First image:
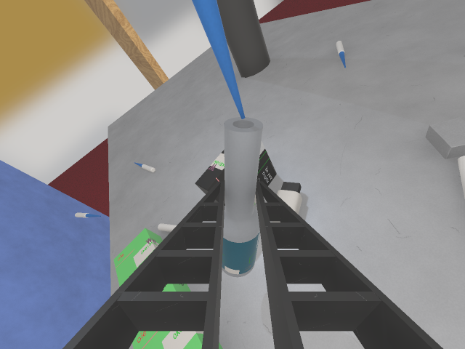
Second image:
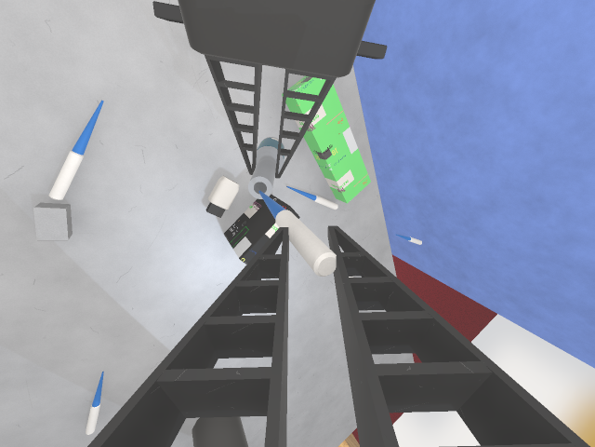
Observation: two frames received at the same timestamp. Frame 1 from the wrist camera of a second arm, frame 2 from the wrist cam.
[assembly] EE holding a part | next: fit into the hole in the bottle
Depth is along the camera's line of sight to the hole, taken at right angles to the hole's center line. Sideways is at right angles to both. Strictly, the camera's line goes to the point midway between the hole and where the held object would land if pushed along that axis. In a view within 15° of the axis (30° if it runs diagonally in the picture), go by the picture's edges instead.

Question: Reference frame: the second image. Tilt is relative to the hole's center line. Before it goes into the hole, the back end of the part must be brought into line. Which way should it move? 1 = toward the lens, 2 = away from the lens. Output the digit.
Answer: 2
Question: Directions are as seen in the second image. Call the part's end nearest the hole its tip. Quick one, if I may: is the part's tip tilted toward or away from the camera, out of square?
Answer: Away
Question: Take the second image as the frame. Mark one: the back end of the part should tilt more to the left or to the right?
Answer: left
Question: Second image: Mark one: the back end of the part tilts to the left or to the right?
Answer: right
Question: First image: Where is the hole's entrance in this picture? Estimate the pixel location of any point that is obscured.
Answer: [243, 124]
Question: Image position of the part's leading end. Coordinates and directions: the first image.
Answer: [243, 117]
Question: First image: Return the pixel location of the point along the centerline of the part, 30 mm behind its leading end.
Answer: [211, 20]
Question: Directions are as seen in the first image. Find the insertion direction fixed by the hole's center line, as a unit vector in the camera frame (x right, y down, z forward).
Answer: [-0.01, 0.79, 0.61]
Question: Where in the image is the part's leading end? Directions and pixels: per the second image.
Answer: [259, 191]
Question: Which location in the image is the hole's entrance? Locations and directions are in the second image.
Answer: [260, 188]
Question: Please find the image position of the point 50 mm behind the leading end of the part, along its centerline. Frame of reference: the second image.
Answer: [287, 222]
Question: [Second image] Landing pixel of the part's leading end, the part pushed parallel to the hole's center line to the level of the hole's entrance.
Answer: [260, 190]
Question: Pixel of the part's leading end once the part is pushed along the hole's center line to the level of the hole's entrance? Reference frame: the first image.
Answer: [242, 122]
